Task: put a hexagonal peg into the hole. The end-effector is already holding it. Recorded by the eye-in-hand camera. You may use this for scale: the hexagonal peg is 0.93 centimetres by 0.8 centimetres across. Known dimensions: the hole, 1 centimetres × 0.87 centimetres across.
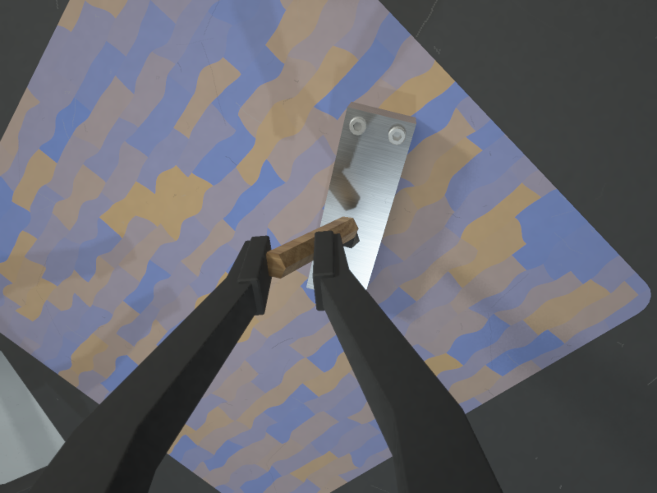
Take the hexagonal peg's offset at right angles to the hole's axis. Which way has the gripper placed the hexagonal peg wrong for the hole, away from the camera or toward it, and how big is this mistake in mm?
Toward the camera, 9.7 mm.

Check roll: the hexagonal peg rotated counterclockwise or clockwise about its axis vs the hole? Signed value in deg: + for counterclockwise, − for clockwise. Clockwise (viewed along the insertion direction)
17

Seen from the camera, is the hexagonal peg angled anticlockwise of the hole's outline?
Yes

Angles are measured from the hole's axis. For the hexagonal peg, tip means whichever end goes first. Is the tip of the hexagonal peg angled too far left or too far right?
Too far right

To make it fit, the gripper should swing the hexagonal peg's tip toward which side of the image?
Left
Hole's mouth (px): (348, 238)
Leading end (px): (348, 227)
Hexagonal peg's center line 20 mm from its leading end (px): (318, 242)
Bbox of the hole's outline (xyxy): [337, 227, 359, 248]
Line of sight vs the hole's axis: 26 degrees
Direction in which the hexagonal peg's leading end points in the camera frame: [0.57, -0.30, 0.77]

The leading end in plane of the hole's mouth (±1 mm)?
No
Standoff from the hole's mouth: 11.0 mm
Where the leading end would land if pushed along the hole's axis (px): (351, 216)
